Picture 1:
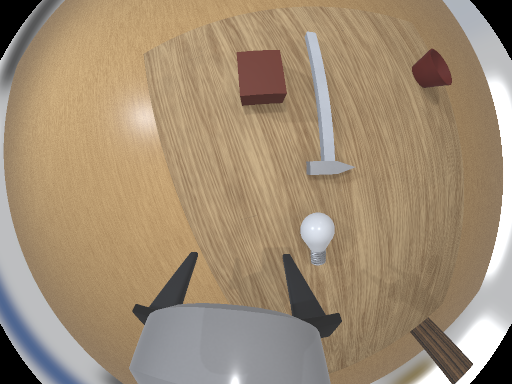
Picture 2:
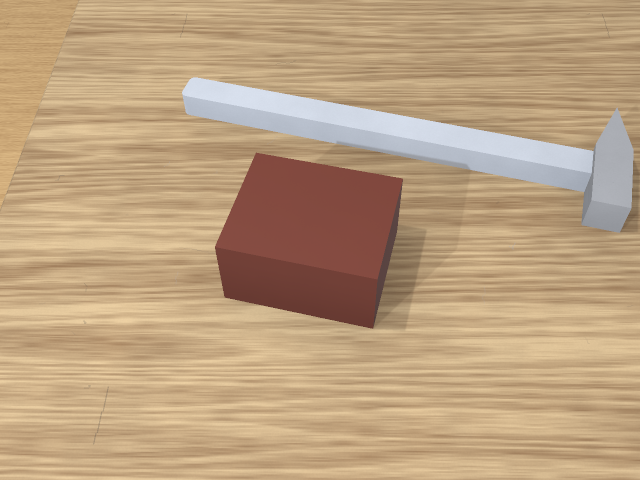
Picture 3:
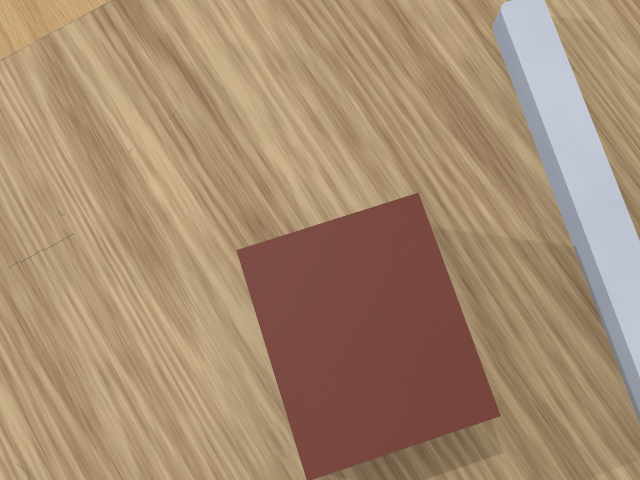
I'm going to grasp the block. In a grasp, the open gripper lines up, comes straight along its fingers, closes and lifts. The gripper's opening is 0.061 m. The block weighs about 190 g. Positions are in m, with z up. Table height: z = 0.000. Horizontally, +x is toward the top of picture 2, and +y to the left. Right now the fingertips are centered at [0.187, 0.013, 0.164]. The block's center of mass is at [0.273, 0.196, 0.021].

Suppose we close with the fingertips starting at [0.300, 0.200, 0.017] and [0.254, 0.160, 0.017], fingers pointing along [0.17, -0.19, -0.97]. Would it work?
No.
